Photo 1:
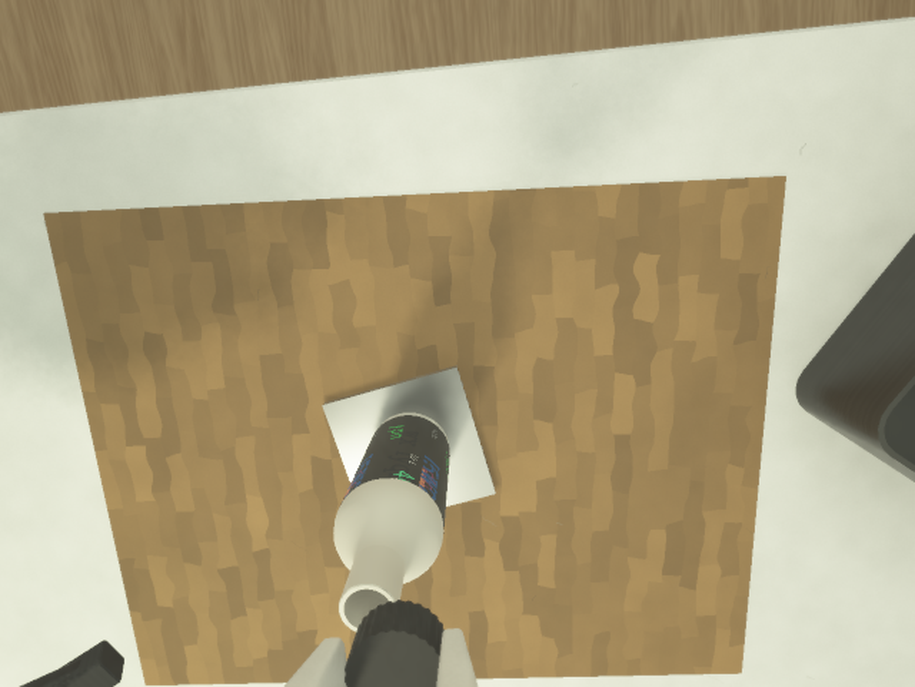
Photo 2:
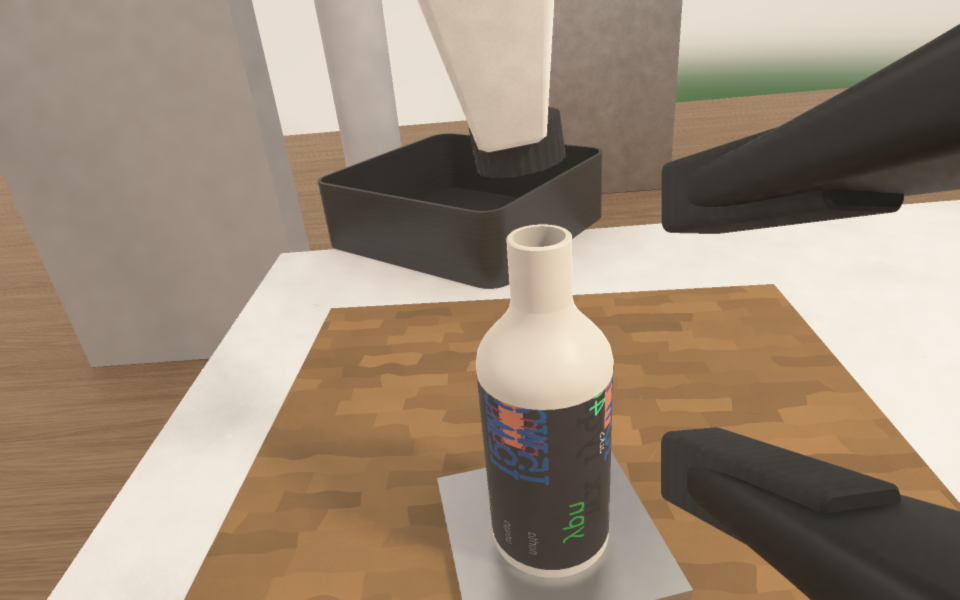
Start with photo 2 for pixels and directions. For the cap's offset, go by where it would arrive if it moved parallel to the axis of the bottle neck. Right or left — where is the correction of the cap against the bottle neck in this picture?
Right

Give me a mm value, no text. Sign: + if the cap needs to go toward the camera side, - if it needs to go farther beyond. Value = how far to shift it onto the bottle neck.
13

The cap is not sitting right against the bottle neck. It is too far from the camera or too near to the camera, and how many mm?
Too far from the camera, by 13 mm.

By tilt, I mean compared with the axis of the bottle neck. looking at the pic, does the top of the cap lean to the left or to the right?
left
